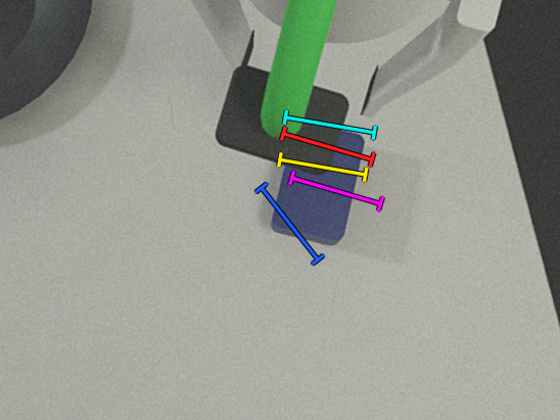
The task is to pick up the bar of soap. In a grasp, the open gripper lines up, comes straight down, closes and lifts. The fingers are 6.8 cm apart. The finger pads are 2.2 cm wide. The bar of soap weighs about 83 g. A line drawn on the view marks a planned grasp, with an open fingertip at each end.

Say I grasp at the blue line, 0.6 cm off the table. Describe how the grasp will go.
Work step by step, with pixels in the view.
Open fingertips: (261, 187) and (317, 259)
Way in: clear.
The fingers overlap it by 1.8 cm from their tips.
They meet a corner or a slope.
That's too steep for friction to hold.
Answer: It slips out as the fingers close.
